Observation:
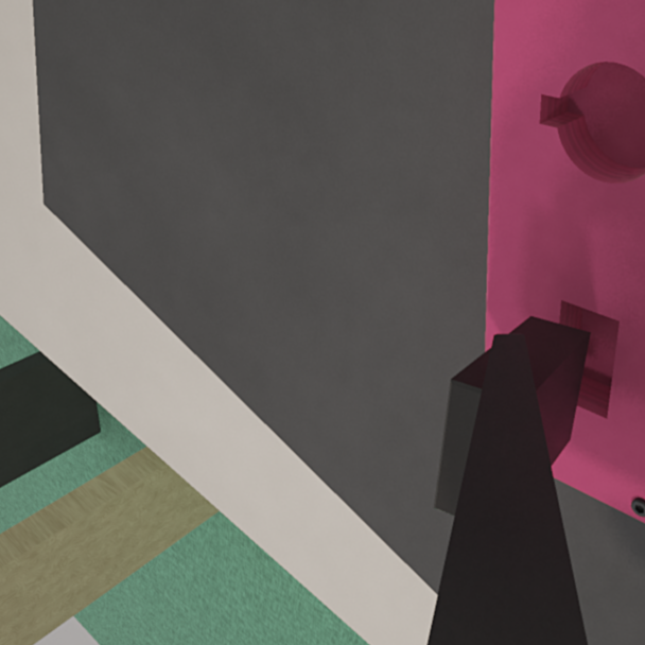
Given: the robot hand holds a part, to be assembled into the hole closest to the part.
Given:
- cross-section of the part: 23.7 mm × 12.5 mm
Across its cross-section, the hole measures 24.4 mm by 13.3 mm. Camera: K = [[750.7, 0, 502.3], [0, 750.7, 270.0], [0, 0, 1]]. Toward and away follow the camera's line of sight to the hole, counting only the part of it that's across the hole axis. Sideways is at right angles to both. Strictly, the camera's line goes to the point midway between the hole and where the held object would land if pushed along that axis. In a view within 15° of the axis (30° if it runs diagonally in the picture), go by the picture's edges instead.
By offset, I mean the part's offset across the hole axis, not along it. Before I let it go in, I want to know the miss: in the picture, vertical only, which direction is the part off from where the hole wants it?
Up
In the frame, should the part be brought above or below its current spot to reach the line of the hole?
Below
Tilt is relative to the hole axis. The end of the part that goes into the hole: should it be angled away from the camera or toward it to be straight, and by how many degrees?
Toward the camera, 16.6°
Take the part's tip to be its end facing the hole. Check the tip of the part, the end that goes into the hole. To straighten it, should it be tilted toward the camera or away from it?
Toward the camera
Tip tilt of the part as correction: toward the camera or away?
As correction, the tip should be tilted 16.6° toward the camera.
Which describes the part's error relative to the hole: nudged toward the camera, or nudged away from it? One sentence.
It's nudged away from the camera.
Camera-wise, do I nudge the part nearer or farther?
nearer
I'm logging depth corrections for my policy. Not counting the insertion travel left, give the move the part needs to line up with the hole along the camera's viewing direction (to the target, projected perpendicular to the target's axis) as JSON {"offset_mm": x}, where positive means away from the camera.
{"offset_mm": -1.7}
